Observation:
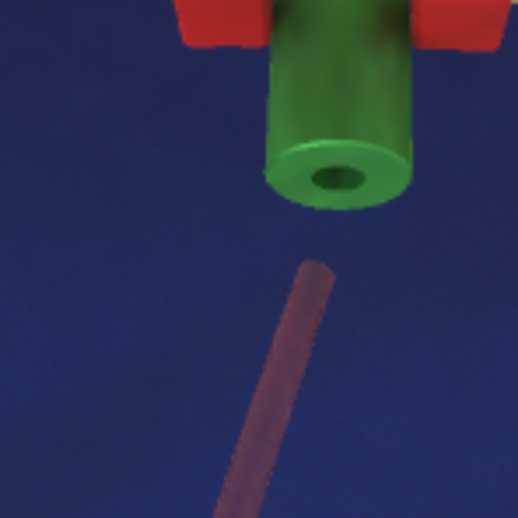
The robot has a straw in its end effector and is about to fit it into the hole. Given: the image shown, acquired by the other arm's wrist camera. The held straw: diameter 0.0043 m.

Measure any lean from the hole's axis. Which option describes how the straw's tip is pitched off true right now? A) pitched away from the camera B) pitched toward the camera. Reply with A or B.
A
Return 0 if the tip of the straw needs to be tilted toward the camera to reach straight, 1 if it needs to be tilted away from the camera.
0
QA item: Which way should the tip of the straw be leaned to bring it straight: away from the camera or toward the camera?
The tip should be leaned 16.1° toward the camera.
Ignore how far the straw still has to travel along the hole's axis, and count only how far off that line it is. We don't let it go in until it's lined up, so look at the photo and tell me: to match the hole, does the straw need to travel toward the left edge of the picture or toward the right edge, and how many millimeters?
Toward the right edge, 2.3 mm
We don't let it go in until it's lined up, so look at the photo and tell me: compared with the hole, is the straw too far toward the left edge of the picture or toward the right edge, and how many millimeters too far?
Toward the left edge, 2.3 mm
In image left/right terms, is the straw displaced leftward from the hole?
Yes
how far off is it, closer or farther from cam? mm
farther, 7.3 mm
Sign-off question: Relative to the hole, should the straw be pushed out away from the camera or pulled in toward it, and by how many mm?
In toward the camera, 7.3 mm
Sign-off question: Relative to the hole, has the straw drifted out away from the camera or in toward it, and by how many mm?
Out away from the camera, 7.3 mm
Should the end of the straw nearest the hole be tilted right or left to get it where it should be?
left
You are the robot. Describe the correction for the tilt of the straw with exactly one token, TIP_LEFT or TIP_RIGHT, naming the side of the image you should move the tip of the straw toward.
TIP_LEFT
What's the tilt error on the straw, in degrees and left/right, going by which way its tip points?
14.1° right
